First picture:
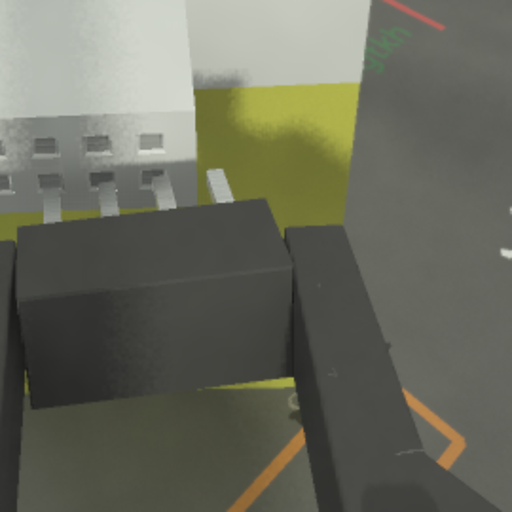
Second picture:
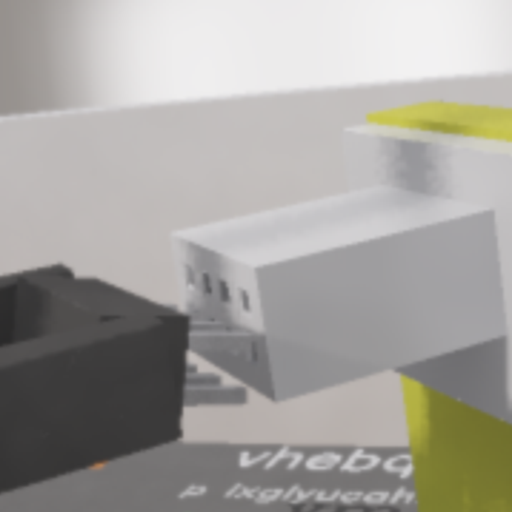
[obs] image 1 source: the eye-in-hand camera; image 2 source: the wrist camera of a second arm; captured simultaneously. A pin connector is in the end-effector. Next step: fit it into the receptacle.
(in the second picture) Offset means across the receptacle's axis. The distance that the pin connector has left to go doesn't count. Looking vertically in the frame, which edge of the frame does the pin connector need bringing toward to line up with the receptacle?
The top edge

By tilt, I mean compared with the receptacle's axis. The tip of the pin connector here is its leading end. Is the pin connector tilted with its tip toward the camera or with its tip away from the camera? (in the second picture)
It's tilted 11° with its tip away from the camera.

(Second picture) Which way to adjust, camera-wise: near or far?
Far.

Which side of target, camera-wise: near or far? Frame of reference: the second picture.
Near.

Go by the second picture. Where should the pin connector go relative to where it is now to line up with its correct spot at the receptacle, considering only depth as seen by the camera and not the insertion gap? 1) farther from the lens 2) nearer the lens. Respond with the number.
1

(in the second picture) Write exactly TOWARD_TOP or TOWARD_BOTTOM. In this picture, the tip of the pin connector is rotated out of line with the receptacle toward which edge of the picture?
TOWARD_BOTTOM

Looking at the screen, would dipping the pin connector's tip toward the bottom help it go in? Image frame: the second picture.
No
